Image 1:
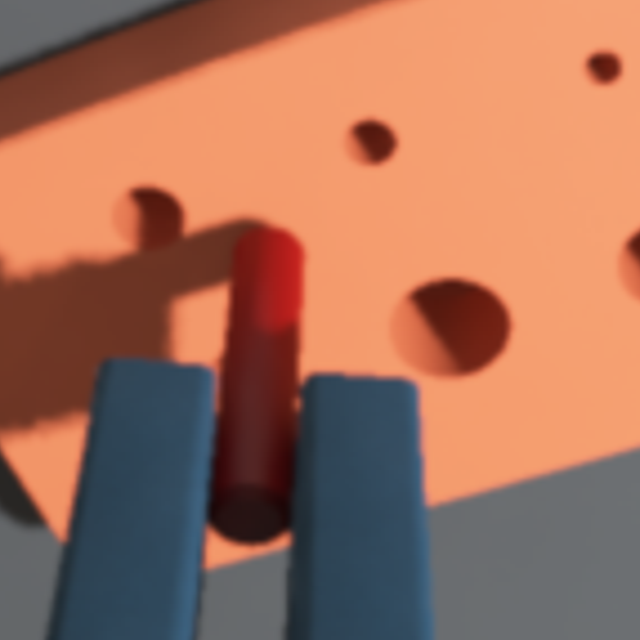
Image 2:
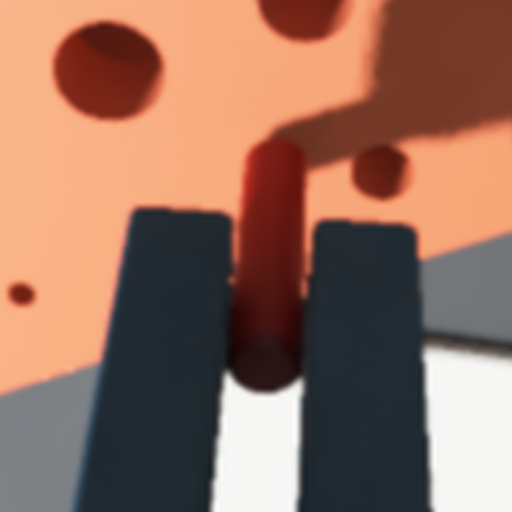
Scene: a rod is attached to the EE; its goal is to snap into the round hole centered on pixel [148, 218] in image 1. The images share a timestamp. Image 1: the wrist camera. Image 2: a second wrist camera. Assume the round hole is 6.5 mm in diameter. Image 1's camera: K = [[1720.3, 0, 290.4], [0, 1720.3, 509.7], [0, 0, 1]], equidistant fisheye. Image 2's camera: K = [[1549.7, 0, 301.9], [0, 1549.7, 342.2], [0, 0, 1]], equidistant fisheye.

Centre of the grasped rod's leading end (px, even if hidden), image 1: (269, 251)
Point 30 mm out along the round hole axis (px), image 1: (109, 433)
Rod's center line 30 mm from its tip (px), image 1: (251, 484)
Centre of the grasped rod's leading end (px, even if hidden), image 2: (276, 162)
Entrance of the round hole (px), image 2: (382, 173)
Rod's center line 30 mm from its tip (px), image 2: (265, 340)
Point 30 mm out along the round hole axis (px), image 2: (390, 360)
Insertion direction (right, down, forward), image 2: [0.02, -0.61, 0.79]
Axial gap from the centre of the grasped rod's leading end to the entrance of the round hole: 1.7 mm
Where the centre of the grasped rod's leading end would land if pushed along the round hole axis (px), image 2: (276, 153)
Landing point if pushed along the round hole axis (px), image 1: (270, 240)

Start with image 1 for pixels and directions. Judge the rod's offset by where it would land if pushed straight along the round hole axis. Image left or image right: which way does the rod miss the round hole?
Image right

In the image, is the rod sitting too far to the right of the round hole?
Yes

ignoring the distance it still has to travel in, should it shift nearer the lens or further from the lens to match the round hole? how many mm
nearer the lens, 0.7 mm

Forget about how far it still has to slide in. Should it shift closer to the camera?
Yes

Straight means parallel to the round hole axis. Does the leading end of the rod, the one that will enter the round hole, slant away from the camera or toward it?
toward

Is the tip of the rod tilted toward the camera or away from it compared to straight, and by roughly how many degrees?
Toward the camera, 2°
